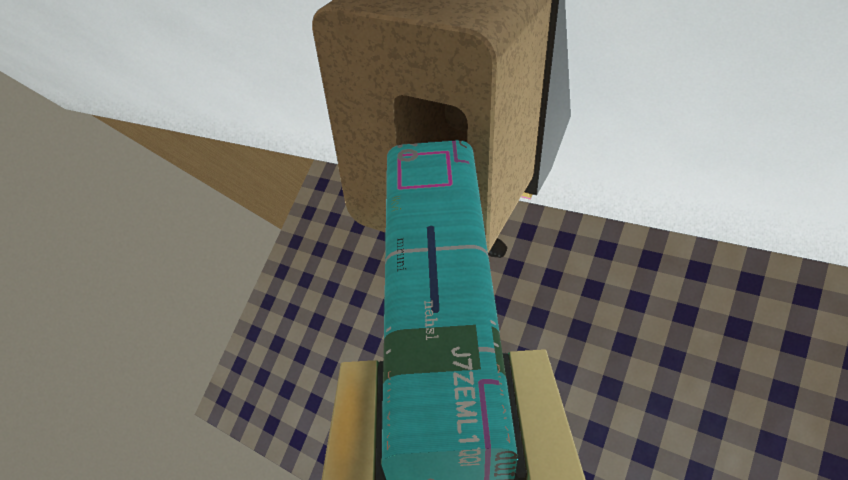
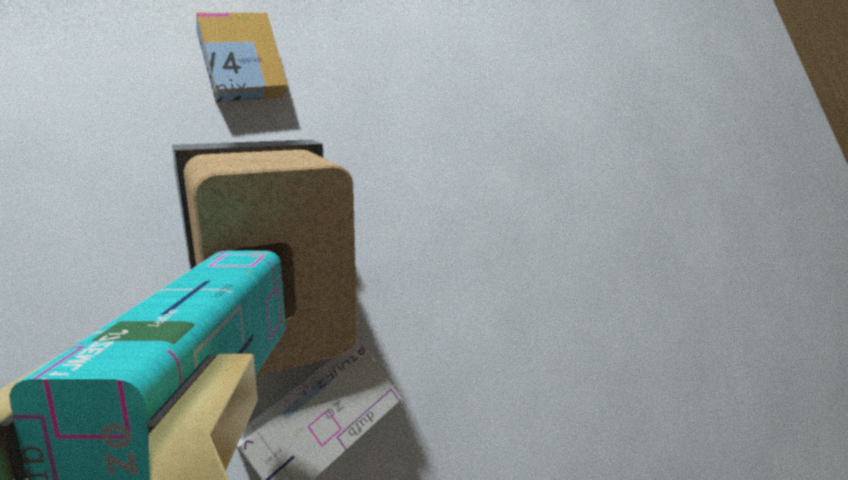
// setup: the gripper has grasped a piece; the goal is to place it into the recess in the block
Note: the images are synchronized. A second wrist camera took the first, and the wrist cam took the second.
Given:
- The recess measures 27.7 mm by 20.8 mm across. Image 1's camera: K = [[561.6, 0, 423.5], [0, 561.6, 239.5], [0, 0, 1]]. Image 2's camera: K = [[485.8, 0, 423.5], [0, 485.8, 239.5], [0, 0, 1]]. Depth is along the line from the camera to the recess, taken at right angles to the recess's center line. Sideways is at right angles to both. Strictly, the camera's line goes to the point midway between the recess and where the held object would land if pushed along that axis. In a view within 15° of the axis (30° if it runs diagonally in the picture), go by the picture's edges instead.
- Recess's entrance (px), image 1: (430,147)
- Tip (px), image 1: (432,186)
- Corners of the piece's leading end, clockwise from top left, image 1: (385,145), (473,139), (473,221), (396,227)
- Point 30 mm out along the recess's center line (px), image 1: (371,218)
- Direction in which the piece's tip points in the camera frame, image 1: [-0.03, -0.74, 0.67]
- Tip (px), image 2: (249,295)
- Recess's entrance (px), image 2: (262,285)
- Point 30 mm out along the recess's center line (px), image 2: (285,325)
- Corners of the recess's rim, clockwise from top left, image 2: (223,250), (292,240), (297,317), (233,331)
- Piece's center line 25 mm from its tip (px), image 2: (213,331)
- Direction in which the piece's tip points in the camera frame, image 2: [0.00, -0.24, 0.97]
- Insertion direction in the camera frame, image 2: [-0.48, -0.28, 0.83]
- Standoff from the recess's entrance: 0.011 m
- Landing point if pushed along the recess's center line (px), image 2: (242,281)
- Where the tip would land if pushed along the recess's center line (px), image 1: (451,161)
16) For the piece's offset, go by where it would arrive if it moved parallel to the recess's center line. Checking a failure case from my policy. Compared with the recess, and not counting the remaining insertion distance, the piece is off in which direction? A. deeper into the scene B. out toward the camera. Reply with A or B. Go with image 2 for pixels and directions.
B
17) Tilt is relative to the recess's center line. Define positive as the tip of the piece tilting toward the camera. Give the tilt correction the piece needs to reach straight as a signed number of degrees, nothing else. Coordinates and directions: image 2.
14.1
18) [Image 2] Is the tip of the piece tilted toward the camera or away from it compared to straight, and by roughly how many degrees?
Away from the camera, 14.1°
